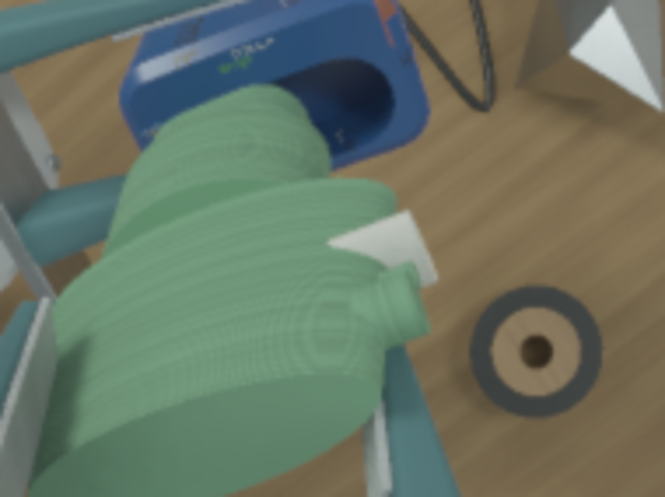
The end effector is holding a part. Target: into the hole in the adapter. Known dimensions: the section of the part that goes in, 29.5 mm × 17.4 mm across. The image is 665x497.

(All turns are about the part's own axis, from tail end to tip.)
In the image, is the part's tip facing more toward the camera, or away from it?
Away
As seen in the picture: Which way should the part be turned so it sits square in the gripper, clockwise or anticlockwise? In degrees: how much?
26° clockwise
